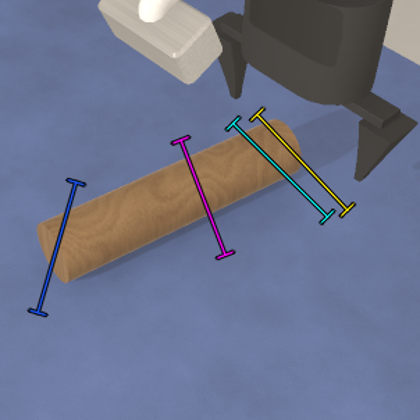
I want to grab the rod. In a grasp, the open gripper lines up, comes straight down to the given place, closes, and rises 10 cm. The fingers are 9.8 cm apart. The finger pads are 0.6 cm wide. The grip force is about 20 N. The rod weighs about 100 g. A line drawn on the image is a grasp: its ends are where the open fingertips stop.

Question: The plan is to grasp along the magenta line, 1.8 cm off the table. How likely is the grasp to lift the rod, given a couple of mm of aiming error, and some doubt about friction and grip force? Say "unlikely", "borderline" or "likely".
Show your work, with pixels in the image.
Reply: Open fingertips: [180, 140] and [225, 255]
Way in: clear.
The fingers overlap it by 1.9 cm from their tips.
Width at the pads: 3.9 cm
Once gripped, the pads press on it about 15° from head-on.
Weight: about 100 g
Center of mass: [174, 196], 1.8 cm horizontally from the middle of where it's gripped
The pads can hold that.
Answer: likely
